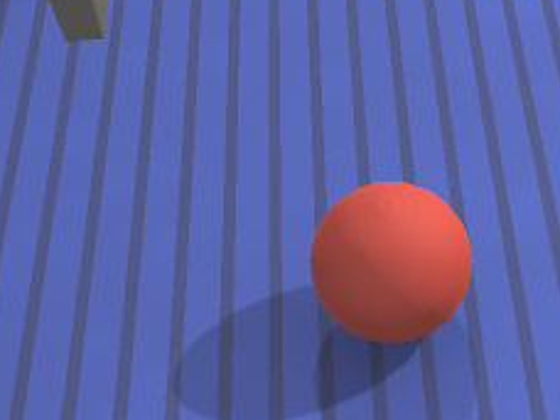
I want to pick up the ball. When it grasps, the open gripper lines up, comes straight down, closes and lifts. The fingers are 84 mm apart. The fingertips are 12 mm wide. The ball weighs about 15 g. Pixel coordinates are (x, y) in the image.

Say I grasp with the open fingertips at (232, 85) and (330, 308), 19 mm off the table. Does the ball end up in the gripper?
No.
